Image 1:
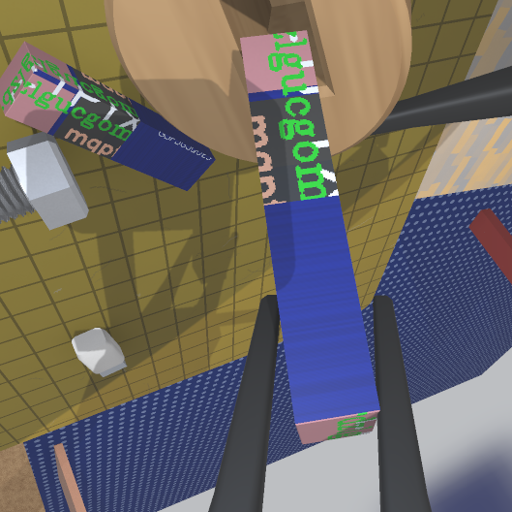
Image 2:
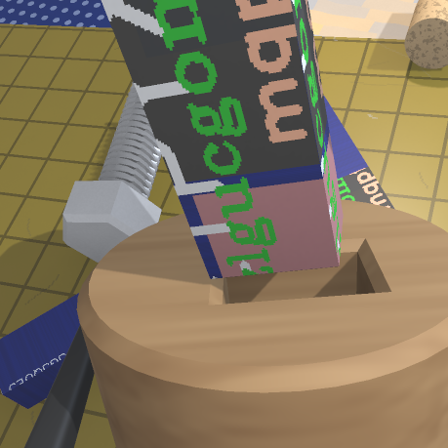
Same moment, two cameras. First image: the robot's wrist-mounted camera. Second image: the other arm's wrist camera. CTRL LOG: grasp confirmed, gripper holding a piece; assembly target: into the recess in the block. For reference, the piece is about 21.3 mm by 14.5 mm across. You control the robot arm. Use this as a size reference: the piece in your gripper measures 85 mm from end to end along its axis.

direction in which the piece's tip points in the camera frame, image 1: [-0.17, -0.93, 0.31]
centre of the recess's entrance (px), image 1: (275, 50)
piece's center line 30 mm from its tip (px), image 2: (228, 60)
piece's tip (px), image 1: (278, 72)
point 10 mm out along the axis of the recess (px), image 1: (271, 79)
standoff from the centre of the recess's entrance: 4.2 mm
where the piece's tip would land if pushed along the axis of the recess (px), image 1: (279, 60)
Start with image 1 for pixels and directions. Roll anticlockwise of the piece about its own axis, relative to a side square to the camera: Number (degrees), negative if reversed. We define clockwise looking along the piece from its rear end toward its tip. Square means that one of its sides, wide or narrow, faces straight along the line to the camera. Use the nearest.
-2
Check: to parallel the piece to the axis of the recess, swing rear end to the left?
yes
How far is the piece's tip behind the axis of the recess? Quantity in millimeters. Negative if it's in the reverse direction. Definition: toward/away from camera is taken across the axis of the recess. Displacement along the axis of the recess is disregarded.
2.3
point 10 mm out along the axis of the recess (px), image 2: (292, 212)
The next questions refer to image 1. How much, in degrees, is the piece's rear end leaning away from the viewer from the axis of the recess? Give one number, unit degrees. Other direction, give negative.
5
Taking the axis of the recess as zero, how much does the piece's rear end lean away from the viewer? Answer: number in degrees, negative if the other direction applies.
5
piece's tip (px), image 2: (278, 246)
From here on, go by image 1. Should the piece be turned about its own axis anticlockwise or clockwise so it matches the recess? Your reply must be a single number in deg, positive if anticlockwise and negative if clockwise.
12
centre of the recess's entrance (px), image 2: (295, 268)
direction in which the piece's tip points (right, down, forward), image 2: [0.19, 0.70, 0.69]
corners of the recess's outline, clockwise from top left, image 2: (223, 251), (357, 242), (377, 287), (220, 298)
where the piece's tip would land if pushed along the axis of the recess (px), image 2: (280, 269)
